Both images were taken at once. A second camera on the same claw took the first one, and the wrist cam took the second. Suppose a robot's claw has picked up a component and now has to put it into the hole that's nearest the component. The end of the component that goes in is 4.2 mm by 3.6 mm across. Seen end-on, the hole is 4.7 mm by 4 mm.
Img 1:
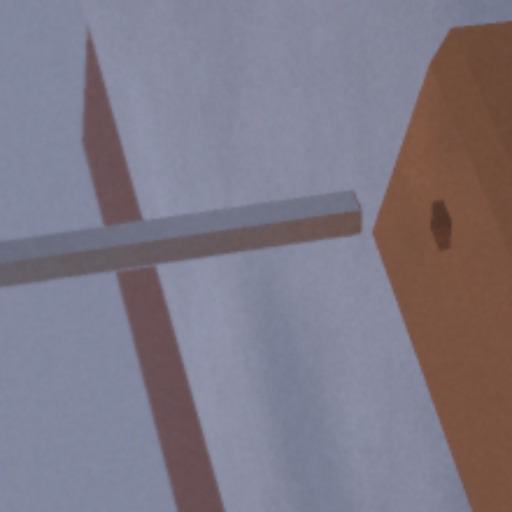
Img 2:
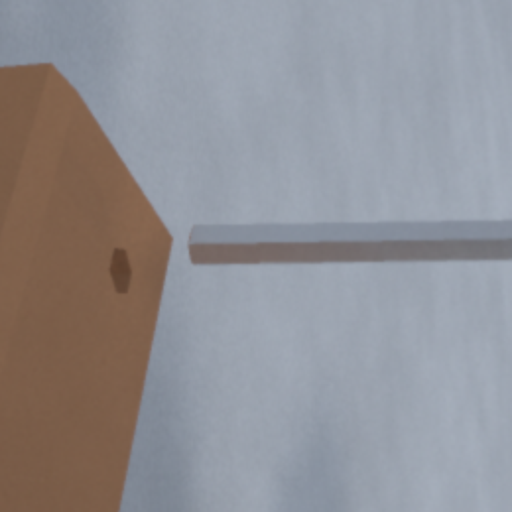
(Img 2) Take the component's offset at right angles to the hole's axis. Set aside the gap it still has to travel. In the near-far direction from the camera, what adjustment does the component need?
Move it nearer the camera.

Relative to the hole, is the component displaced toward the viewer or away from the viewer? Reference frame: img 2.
Away from the viewer

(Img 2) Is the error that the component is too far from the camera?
Yes

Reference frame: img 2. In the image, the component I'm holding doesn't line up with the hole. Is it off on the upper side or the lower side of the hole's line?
upper

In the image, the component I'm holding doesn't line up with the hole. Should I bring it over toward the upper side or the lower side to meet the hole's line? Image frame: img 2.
lower

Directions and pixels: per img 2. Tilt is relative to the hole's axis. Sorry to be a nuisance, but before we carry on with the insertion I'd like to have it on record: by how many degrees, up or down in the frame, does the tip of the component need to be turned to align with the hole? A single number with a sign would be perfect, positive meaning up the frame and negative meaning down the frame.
-4°

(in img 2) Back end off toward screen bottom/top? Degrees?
Toward screen bottom, 4°

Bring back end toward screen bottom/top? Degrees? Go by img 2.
Toward screen top, 4°
